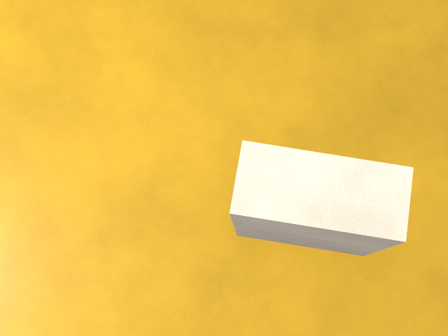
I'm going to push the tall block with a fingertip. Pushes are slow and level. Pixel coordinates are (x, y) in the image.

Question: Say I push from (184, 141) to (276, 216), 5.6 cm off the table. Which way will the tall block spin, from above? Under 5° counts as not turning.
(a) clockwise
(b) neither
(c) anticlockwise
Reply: c
